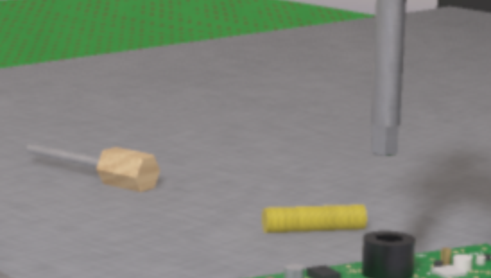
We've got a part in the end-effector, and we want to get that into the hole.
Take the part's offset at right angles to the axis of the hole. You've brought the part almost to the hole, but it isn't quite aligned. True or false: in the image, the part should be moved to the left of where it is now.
False
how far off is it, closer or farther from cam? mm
farther, 5 mm
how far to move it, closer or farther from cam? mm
closer, 5 mm
